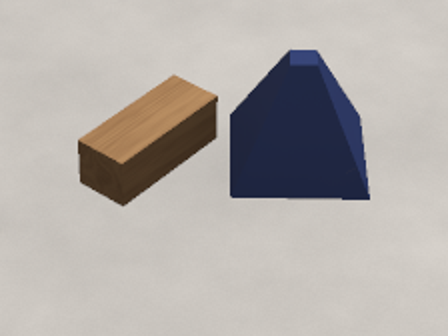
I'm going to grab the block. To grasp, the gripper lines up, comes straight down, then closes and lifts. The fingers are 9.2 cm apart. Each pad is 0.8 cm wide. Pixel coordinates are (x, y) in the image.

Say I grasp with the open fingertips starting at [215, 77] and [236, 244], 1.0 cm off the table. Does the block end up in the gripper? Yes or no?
No
